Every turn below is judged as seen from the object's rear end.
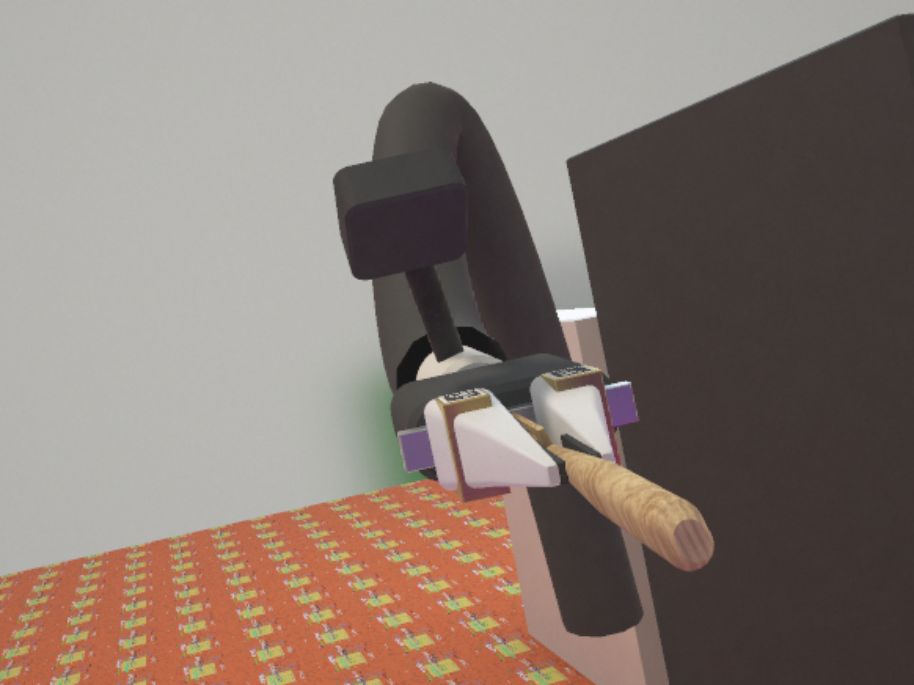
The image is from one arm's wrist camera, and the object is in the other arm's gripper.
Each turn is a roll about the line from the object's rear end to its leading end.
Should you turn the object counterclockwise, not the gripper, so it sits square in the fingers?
yes
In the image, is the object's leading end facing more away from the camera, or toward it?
toward
